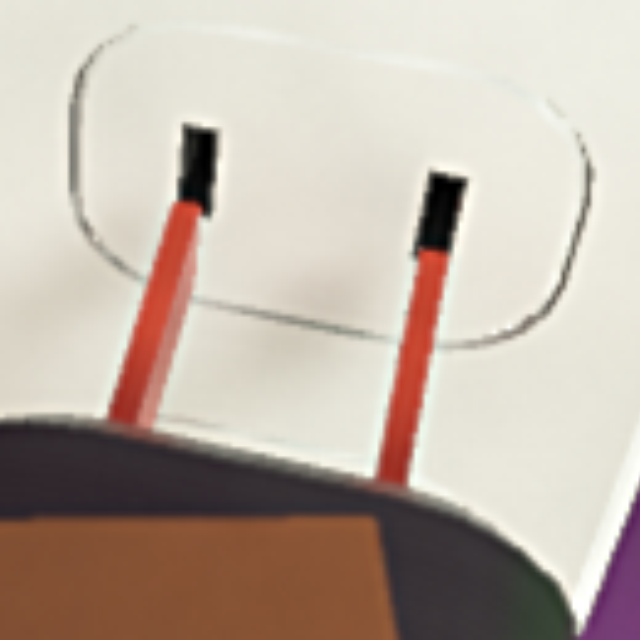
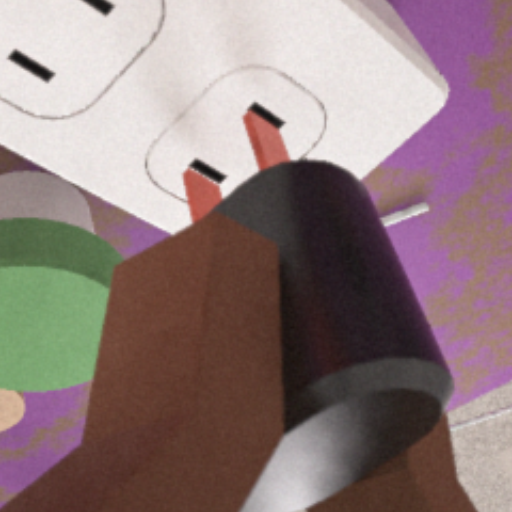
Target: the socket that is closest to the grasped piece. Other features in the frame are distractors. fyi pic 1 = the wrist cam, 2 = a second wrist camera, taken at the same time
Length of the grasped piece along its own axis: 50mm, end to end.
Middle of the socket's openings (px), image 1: [316, 195]
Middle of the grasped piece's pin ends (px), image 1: [305, 262]
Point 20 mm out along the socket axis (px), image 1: [239, 504]
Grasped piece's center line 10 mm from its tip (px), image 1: [267, 413]
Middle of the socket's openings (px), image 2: [236, 144]
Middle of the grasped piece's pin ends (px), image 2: [229, 150]
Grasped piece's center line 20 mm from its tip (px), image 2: [258, 251]
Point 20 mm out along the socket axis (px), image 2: [267, 241]
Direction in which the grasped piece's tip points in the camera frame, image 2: [-0.18, -0.58, 0.79]
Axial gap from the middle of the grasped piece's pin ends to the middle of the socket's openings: 2.8 mm
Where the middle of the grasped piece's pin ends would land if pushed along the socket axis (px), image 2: [226, 138]
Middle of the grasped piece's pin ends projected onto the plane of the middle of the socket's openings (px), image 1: [314, 223]
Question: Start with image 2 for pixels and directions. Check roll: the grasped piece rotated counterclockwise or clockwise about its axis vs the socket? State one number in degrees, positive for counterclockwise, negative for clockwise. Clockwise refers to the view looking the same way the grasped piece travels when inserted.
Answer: 0
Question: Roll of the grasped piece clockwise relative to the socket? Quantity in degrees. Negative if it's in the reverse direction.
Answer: 0
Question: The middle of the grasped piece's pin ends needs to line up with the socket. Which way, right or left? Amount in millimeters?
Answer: 1.2 mm right
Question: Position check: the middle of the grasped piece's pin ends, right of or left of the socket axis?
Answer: Left
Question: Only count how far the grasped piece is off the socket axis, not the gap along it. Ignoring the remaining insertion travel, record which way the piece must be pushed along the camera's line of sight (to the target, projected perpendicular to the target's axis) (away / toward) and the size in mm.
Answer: Away, 1.7 mm
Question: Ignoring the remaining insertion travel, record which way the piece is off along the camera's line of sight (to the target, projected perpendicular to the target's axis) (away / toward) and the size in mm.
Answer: Toward, 1.7 mm
